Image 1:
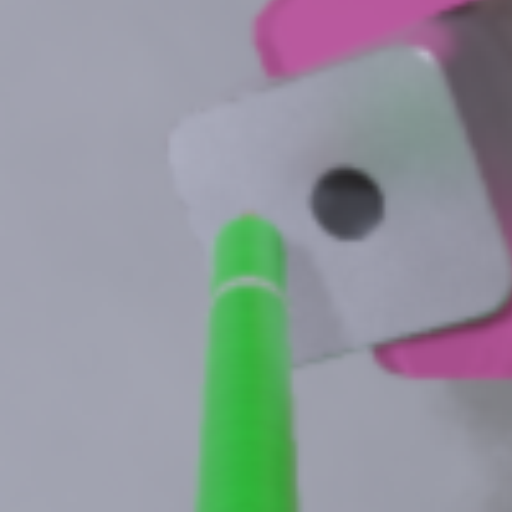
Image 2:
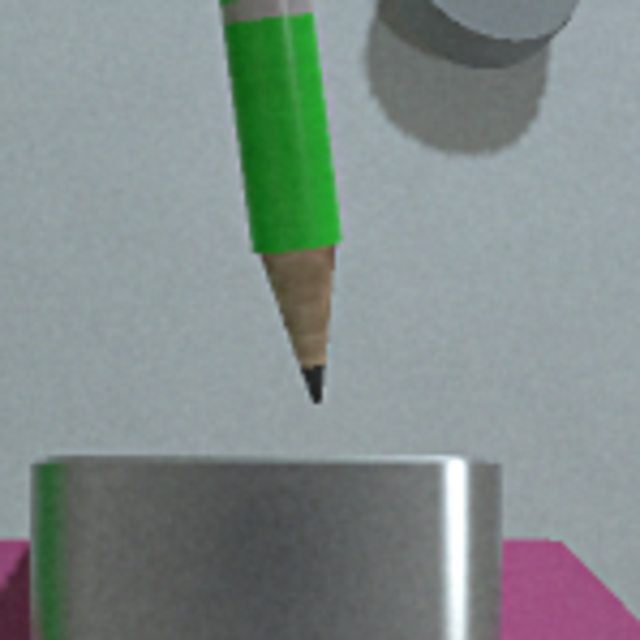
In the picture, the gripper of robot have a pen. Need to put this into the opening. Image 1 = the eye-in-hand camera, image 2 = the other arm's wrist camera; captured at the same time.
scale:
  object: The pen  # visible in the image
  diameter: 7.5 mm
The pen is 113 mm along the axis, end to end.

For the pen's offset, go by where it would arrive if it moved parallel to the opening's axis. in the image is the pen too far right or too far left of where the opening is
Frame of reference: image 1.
too far left

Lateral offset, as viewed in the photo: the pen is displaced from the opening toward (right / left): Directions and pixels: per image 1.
Left

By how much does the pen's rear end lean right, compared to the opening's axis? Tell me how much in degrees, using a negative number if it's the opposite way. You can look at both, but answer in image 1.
+19

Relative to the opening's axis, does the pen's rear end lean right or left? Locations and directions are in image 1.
right

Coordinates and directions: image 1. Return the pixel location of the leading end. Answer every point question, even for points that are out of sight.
[249, 211]

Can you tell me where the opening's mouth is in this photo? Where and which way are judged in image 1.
[347, 204]

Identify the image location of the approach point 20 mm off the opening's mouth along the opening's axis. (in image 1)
[292, 259]

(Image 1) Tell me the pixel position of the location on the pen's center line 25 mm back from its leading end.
[248, 290]

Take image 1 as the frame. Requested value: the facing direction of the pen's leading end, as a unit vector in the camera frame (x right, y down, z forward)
[0.00, -0.33, 0.94]

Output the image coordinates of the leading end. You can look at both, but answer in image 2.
[317, 402]

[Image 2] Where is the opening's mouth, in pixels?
[275, 467]

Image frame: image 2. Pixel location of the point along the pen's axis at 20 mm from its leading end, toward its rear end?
[286, 160]

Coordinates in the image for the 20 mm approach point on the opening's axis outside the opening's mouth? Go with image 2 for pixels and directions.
[275, 209]

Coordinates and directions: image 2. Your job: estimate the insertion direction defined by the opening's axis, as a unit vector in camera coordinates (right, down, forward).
[0.00, 0.99, -0.15]

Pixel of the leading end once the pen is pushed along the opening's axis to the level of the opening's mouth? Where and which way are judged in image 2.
[317, 472]

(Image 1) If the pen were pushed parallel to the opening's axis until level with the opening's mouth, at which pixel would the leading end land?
[266, 197]

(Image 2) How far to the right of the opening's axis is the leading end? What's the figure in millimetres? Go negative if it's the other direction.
+3.3
